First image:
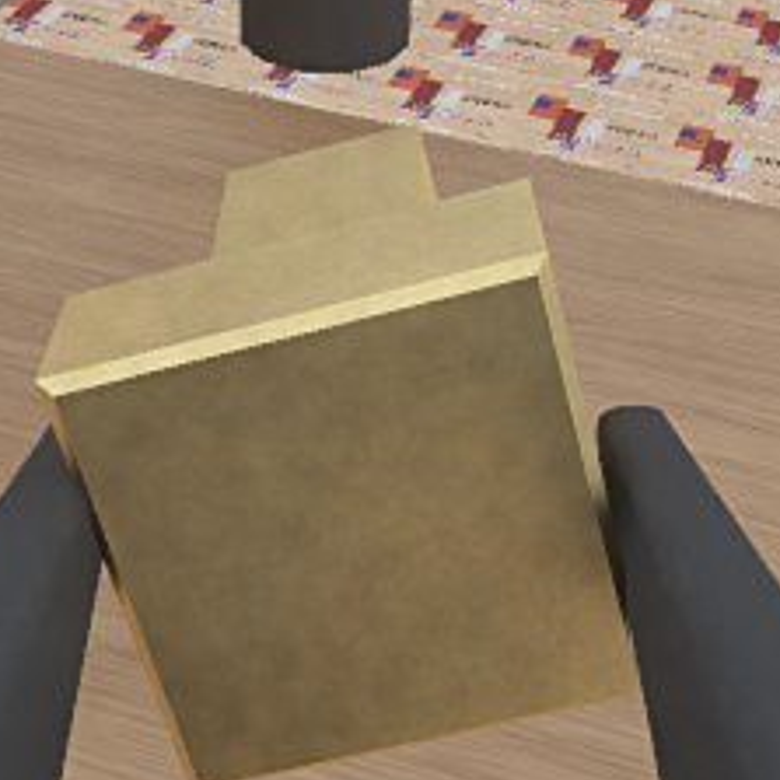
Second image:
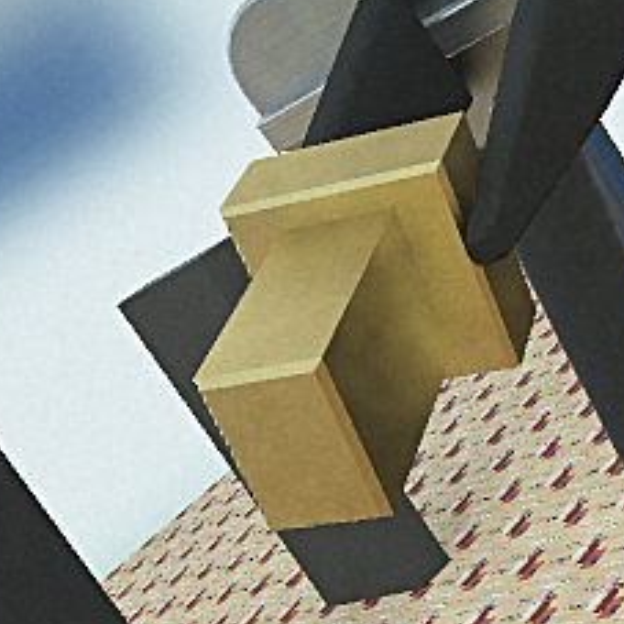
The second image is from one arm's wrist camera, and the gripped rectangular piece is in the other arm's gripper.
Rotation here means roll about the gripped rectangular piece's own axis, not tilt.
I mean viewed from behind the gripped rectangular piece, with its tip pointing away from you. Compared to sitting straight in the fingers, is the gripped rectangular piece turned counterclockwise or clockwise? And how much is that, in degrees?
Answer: counterclockwise, 15°
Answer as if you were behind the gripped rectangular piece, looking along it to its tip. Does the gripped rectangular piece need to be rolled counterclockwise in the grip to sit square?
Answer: no
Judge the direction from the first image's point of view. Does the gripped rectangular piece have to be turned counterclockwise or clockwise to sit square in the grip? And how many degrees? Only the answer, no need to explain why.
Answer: clockwise, 15°
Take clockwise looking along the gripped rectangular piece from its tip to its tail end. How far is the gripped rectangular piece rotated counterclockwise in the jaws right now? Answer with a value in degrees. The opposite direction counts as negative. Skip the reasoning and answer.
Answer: -15
